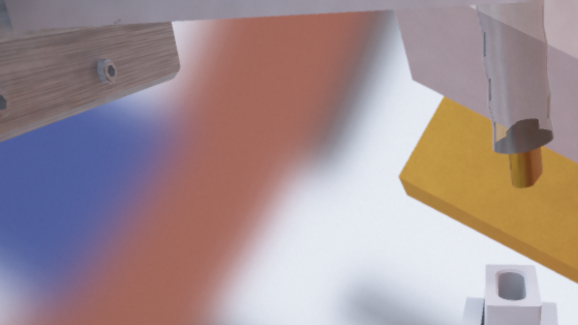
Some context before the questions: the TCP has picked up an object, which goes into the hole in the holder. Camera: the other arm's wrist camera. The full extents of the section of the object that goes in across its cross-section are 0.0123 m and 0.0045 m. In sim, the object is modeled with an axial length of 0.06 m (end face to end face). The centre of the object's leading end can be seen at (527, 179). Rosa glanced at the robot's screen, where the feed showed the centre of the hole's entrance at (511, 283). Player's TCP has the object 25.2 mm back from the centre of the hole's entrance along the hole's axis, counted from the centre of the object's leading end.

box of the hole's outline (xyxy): [497, 270, 526, 299]
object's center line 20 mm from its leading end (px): (517, 76)
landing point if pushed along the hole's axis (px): (521, 288)

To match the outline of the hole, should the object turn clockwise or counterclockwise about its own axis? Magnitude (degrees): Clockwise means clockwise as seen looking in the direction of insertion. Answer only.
17° counterclockwise

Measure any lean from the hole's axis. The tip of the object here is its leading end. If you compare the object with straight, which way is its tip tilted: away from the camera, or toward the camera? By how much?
Toward the camera, 2 degrees

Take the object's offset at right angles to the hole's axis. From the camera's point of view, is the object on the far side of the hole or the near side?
The near side

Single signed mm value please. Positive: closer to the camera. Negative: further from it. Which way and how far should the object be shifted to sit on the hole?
-1.8
